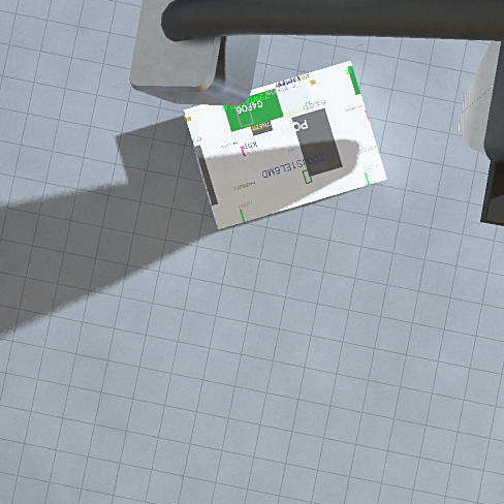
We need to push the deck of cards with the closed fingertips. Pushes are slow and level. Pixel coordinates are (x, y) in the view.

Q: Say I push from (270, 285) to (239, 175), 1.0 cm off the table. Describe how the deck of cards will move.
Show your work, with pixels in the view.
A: In the view, it goes mostly up.
The center of mass is at (283, 146).
The push's line passes left of the center of mass.
Pushing up, left of the center of mass, turns it clockwise.
Answer: It slides, and turns clockwise by about 30° (seen from above).
